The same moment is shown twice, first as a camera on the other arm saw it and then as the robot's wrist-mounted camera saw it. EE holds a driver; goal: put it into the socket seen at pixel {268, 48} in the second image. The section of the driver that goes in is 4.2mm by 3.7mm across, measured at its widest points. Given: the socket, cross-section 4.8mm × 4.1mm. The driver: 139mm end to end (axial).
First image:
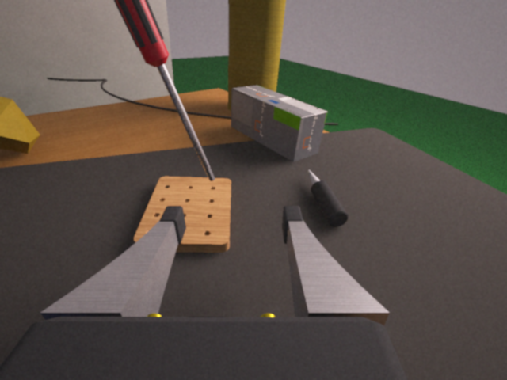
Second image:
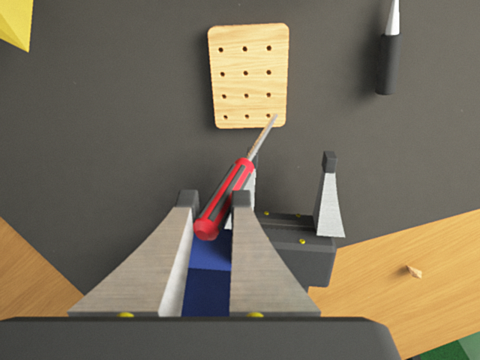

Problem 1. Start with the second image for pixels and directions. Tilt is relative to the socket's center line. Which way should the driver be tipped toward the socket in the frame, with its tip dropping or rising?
dropping
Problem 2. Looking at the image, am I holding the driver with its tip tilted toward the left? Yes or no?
No
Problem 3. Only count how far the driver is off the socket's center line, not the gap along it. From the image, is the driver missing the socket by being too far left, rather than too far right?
No
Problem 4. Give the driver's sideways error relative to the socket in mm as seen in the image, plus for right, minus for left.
+5.0 mm
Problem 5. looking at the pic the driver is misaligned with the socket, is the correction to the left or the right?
to the left
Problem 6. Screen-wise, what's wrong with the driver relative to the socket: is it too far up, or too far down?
It's too far down on the screen.
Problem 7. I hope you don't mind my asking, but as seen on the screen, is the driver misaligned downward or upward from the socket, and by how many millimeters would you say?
Downward, 44.1 mm
